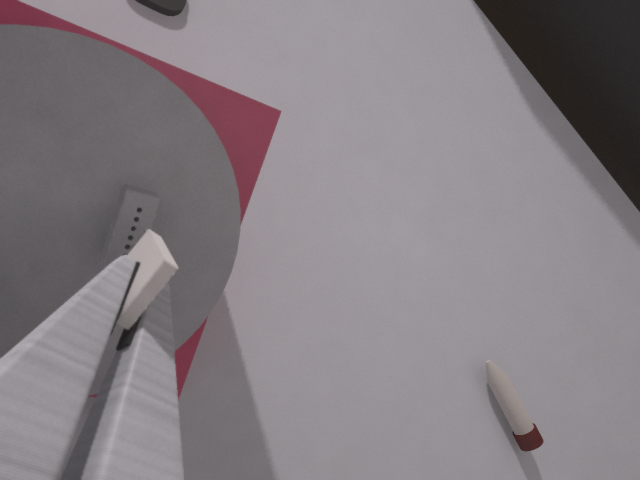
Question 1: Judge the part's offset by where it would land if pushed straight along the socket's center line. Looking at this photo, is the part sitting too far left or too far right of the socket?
It's sitting too far left.

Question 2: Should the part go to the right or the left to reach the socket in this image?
The right

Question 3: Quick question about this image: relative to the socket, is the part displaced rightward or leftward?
It's displaced leftward.

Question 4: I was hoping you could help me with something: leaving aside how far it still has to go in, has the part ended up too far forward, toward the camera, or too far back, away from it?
back

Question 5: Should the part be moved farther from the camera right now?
No

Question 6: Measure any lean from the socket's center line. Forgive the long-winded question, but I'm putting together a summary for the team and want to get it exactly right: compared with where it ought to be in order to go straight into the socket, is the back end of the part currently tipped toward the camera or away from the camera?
Toward

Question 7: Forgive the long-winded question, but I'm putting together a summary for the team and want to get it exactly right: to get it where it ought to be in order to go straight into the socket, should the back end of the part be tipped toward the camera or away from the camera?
Away

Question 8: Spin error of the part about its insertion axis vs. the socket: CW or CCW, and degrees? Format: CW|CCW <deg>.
CW 21
